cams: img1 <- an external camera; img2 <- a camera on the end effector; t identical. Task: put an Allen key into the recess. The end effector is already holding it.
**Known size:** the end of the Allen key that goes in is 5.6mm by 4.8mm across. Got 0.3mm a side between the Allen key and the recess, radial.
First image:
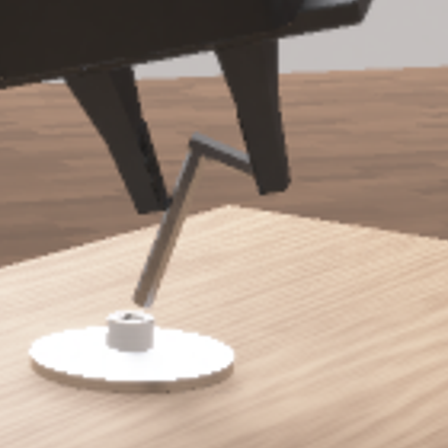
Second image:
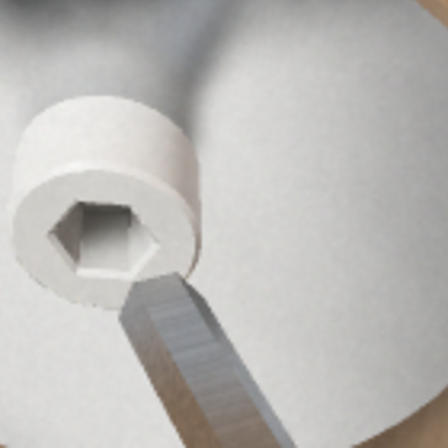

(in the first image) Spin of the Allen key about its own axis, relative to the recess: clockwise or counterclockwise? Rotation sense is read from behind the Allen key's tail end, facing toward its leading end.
Counterclockwise

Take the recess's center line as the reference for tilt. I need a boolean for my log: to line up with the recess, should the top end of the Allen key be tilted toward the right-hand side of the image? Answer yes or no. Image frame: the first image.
no

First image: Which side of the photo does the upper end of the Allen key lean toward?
The right.

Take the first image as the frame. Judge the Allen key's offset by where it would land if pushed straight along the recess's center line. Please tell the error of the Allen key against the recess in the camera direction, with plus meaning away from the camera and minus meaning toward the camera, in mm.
-3.0 mm

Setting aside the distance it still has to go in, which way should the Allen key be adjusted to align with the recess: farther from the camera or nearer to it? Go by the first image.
Farther

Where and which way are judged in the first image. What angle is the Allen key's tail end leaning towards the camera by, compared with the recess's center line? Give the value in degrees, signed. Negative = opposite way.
2.0
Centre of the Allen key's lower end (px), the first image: (141, 304)
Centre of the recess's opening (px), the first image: (131, 317)
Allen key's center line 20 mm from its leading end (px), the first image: (168, 232)
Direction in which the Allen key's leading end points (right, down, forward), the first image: [-0.35, 0.92, 0.19]
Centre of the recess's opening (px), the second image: (103, 241)
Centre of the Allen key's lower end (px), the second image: (159, 304)
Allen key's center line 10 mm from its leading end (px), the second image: (212, 398)
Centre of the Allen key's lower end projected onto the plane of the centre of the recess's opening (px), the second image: (159, 264)
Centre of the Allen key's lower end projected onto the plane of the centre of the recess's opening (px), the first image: (140, 320)
